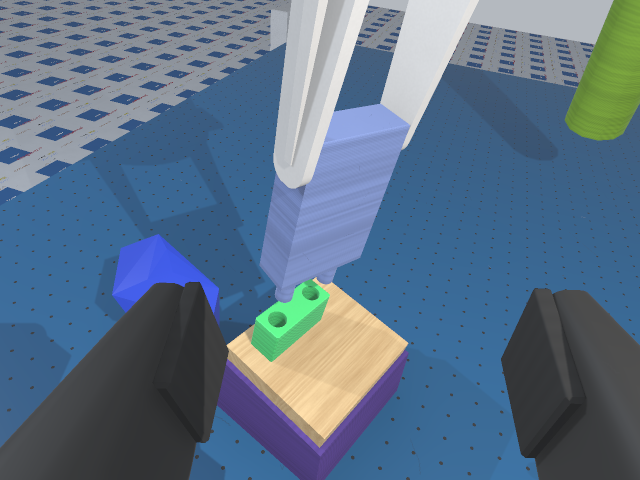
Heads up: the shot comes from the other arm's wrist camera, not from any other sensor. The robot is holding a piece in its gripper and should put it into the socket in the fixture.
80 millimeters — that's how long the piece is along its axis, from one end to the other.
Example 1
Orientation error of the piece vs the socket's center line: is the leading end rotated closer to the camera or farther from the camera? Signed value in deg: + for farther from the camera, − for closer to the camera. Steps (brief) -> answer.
If it were straight, the piece would be seen about 41° from end-on
It's seen about 43° from end-on
Its tail end leans 43 - 41 = 2° farther from the camera, so its leading end points closer to the camera
Answer: -2
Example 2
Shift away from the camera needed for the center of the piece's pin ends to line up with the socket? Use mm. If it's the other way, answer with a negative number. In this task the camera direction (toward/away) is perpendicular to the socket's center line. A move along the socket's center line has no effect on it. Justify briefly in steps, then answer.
Leading end at [304, 287], socket at [294, 305]
Gap along the axis ≈ 11.6 mm
Pushed straight in, it lands at [299, 303]
Its miss has a component of 3.3 px farther from the camera
Scale that way ≈ 1.76 px/mm
Offset = 3.3 / 1.76 = 1.9 mm
Answer: -1.9
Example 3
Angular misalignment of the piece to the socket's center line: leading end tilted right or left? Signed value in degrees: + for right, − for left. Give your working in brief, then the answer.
Leading end at [304, 287]
50 mm back along its center line: [330, 196]
If it were straight, that would be at [331, 199]
The difference has a component of 1.8 px left
At about 2.78 px/mm, that's 1.8 / 2.78 = 0.6 mm
Its tail end leans asin(0.6 / 50) = 1° that way, so its leading end points right
Answer: 1
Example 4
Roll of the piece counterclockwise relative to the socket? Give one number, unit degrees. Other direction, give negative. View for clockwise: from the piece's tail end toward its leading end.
-12
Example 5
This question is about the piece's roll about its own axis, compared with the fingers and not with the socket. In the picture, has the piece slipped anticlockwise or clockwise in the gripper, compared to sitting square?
clockwise
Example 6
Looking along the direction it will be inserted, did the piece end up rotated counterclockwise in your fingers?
No
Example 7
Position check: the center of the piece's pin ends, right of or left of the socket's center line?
right
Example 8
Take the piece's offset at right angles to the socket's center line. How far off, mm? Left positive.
-1.8 mm
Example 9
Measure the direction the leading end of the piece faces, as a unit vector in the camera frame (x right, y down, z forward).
[-0.22, 0.72, 0.66]
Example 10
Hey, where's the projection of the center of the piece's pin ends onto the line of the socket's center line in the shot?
[299, 289]
